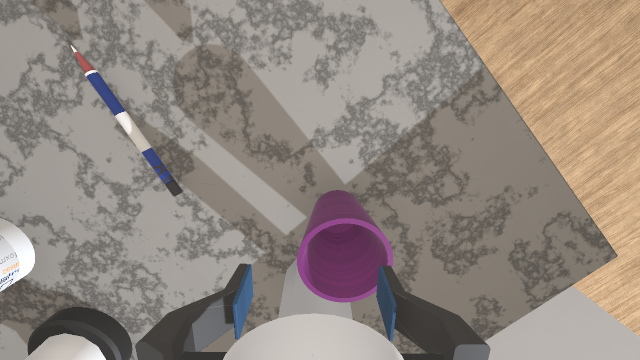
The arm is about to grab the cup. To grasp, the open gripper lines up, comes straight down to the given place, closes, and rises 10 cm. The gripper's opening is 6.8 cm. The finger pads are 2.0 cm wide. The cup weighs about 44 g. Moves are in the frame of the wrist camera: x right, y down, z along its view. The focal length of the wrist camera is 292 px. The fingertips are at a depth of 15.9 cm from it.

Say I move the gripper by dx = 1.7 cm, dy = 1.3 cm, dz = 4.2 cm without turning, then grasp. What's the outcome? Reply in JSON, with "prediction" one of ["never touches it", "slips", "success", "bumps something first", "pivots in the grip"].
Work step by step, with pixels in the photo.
Open fingertips: [290, 277] and [389, 278]
Their height above the table: 7.0 cm
Way in: clear.
The fingers overlap it by 1.0 cm from their tips.
Width at the pads: 5.7 cm
Once gripped, the pads press on it about 5° from head-on.
Weight: about 44 g
Center of mass: [340, 232], 2.0 cm horizontally from the middle of where it's gripped
The pads can hold that.
Answer: {"prediction": "success"}
